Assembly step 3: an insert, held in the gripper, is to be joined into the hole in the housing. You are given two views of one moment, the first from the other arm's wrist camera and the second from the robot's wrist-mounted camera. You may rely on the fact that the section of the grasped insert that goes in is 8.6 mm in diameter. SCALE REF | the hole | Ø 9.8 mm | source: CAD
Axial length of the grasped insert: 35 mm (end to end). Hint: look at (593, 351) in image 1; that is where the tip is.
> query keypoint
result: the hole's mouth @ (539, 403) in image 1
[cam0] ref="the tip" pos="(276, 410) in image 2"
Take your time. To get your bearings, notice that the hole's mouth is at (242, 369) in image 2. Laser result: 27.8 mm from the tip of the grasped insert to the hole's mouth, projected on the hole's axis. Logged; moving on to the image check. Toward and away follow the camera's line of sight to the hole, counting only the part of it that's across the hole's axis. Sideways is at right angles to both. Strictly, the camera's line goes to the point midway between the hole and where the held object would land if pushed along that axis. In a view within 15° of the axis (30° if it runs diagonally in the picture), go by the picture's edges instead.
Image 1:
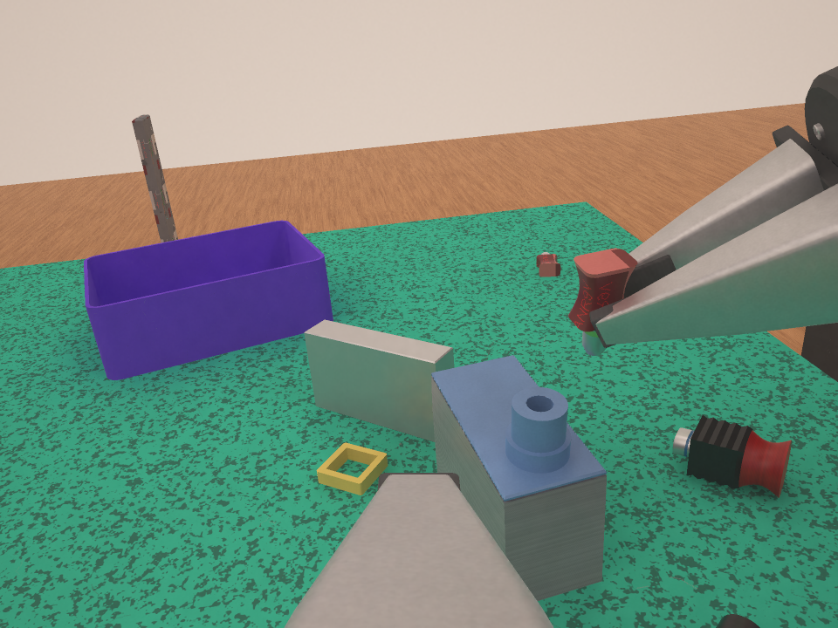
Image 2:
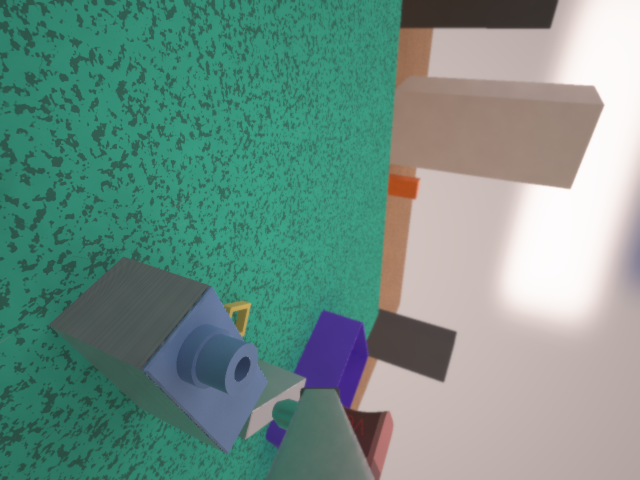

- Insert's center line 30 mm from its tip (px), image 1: (603, 275)
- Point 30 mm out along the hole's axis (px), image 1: (543, 334)
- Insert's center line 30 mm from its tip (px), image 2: (364, 441)
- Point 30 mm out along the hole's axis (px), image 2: (308, 394)
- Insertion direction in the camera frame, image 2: [-0.89, -0.15, 0.43]
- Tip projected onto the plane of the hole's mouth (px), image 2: (211, 382)
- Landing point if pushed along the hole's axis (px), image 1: (587, 415)
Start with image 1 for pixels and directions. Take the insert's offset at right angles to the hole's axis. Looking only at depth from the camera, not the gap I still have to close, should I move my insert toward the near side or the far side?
Toward the far side.
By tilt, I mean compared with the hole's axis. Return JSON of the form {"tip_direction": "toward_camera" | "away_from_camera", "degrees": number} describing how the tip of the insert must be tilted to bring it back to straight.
{"tip_direction": "toward_camera", "degrees": 5}
